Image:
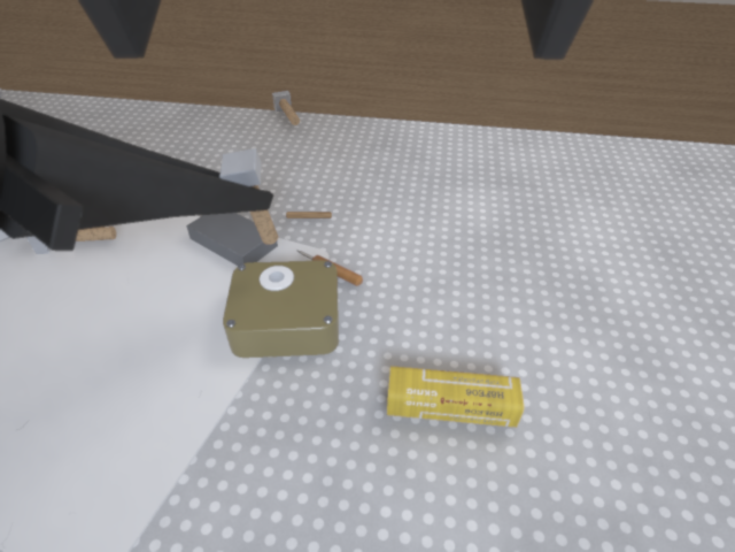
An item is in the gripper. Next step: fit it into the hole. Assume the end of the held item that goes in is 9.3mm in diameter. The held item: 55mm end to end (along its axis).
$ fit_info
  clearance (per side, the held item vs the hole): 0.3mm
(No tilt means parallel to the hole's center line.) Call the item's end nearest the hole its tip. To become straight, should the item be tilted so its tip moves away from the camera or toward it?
It should be tilted so its tip moves toward the camera.

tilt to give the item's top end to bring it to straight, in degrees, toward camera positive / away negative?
-6°

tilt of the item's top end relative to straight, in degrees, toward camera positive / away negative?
+6°

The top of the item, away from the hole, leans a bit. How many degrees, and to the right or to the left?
10° to the left

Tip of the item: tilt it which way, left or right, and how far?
10° to the left

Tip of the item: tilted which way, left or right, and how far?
10° to the right
